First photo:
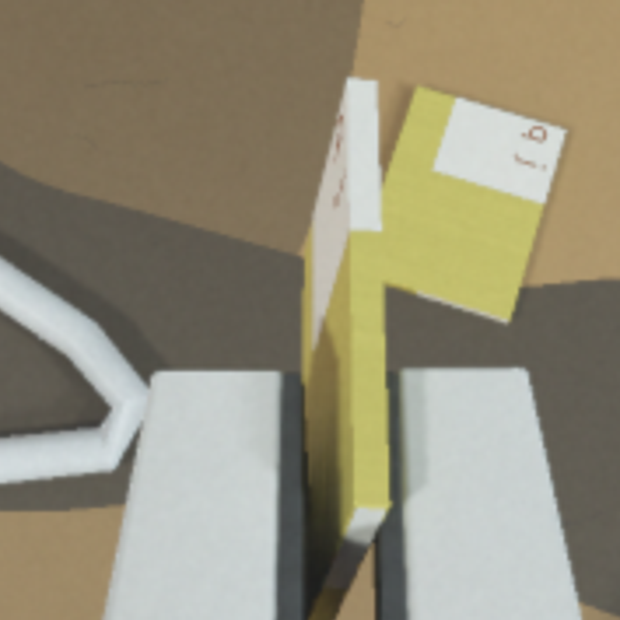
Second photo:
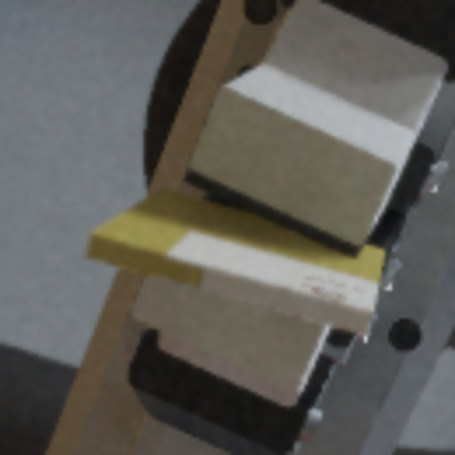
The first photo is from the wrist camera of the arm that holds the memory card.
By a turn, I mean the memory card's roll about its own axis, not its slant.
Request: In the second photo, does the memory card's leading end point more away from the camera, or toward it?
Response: Toward

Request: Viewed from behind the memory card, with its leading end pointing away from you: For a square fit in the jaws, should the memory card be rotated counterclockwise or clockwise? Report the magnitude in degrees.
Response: 9° counterclockwise

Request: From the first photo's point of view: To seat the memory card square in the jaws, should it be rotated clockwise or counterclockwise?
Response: Counterclockwise

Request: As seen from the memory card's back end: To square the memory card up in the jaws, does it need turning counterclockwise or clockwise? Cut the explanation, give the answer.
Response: Counterclockwise

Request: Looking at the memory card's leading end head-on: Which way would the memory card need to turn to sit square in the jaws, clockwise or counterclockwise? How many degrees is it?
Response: 9° clockwise
